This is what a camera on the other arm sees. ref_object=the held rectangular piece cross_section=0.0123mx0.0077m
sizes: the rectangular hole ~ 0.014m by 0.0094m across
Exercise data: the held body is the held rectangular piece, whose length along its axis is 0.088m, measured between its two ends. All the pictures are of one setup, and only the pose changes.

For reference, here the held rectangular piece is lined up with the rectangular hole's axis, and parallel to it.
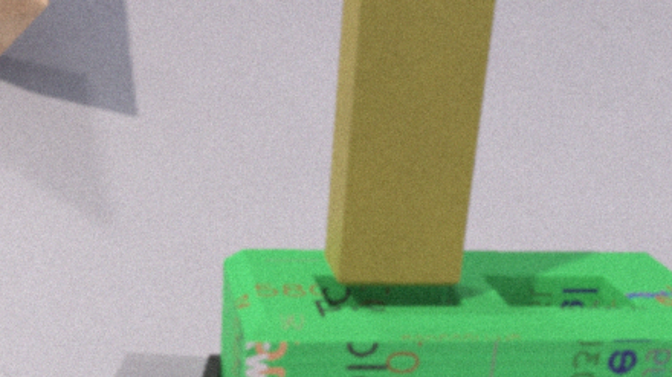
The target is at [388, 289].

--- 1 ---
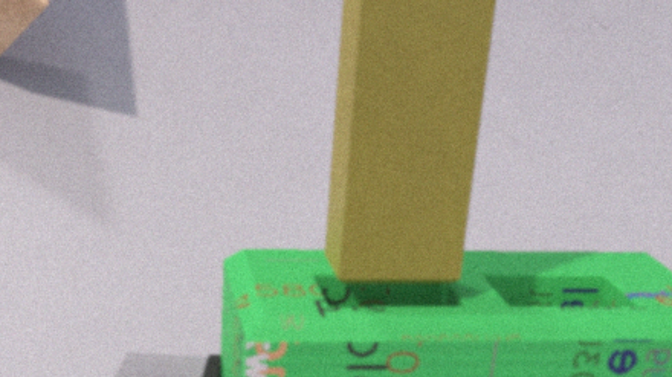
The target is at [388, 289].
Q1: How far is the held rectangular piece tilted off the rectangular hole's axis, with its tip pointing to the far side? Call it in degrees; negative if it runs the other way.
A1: 0.0

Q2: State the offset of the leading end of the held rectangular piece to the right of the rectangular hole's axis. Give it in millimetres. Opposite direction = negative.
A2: 0.0
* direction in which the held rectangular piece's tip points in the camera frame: [-0.06, 0.90, 0.43]

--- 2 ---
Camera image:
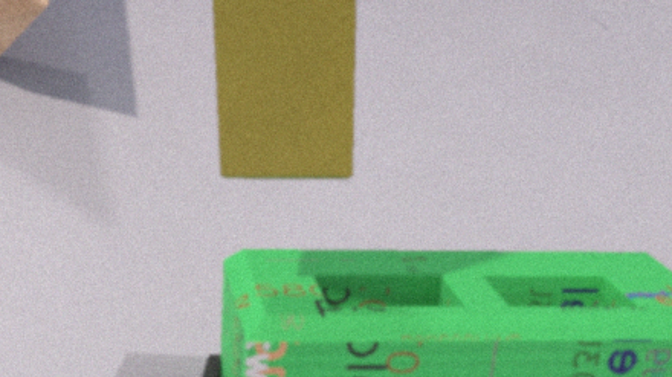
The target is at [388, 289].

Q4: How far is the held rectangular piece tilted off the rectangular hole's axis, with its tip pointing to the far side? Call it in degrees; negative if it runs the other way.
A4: 5.2

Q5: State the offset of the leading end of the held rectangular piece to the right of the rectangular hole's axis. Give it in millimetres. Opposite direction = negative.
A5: -10.8
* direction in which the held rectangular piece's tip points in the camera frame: [0.00, 0.86, 0.50]

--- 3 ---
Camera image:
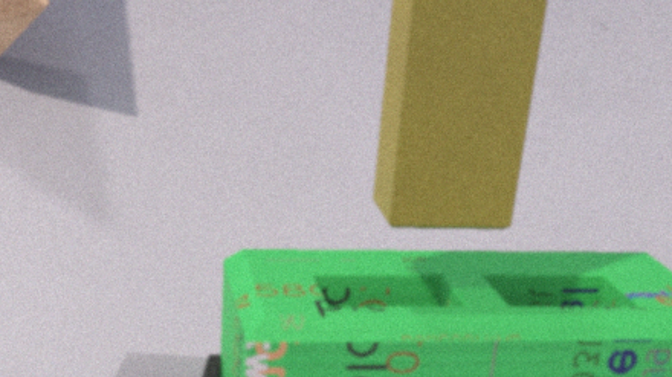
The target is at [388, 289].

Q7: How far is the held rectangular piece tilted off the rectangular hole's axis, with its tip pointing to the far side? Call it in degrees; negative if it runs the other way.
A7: 2.2

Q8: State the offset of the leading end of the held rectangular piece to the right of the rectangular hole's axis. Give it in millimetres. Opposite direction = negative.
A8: 4.4
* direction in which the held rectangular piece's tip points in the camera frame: [-0.07, 0.89, 0.46]

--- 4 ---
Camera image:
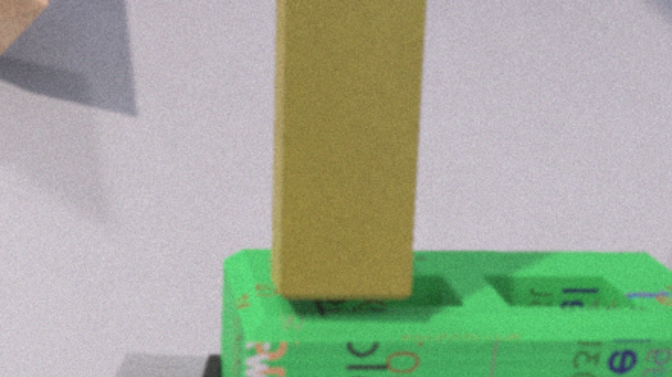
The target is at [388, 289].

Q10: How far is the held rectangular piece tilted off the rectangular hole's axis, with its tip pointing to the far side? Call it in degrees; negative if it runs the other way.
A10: -8.6

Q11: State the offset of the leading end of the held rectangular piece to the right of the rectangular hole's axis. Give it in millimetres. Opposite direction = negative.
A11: -4.9
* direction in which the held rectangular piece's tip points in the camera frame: [-0.03, 0.96, 0.28]

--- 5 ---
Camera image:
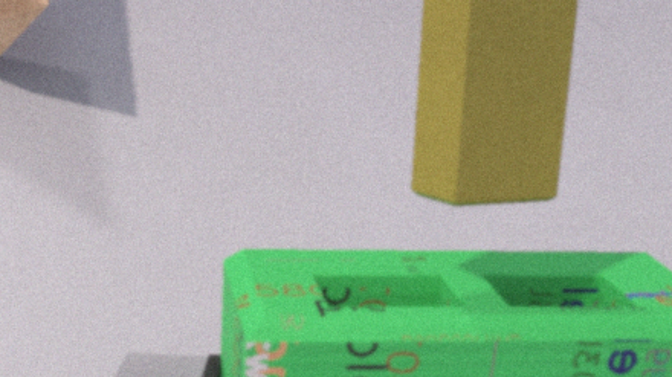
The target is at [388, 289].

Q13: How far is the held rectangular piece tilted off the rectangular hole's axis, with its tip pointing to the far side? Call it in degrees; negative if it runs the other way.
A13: -6.1

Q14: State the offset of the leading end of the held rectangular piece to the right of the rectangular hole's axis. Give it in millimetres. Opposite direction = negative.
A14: 8.4
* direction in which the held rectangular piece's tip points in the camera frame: [-0.03, 0.95, 0.32]

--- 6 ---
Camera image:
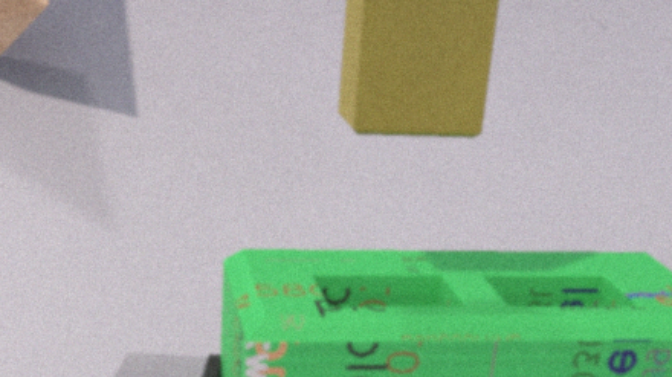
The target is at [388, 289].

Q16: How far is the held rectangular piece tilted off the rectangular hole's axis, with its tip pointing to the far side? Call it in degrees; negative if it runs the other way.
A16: -0.1

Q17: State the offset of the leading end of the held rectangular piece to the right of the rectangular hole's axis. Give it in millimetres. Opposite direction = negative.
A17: 0.3
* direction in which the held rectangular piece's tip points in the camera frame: [-0.06, 0.90, 0.42]

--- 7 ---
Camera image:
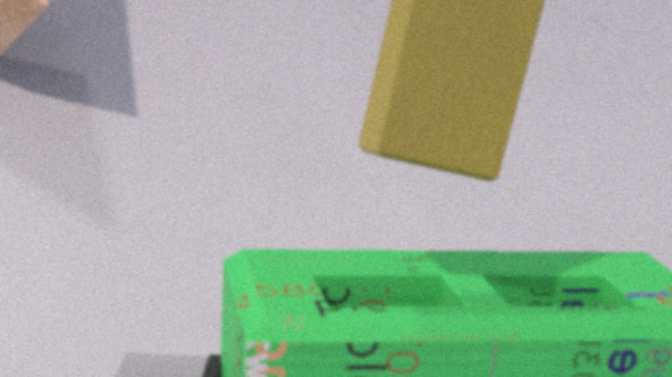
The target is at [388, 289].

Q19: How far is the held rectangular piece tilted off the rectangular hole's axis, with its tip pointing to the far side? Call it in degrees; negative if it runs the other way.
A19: -12.5

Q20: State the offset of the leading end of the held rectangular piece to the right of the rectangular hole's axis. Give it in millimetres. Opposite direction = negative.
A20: 2.4
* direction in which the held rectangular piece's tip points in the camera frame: [-0.22, 0.95, 0.23]
